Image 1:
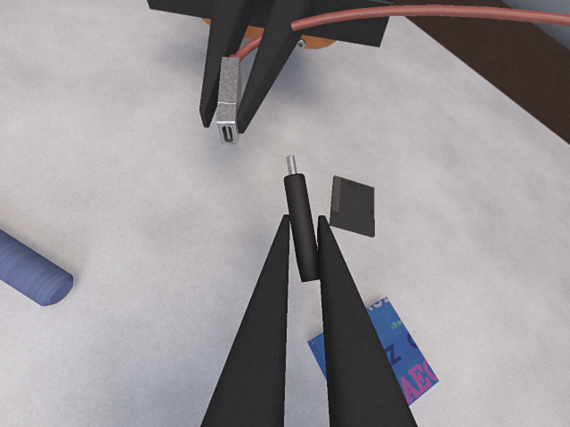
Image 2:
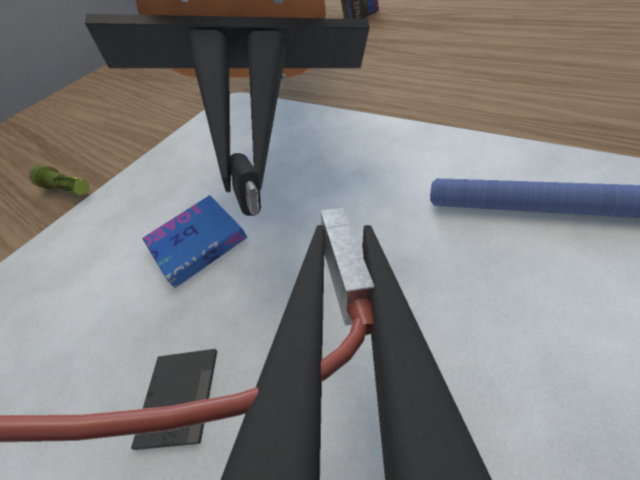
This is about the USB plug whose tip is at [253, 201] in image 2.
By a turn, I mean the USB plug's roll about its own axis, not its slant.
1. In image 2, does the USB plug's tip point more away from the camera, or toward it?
toward
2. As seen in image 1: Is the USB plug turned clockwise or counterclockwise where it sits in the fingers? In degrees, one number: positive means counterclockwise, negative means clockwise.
1
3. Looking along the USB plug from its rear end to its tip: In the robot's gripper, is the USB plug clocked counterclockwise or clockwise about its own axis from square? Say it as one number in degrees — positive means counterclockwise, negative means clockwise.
1
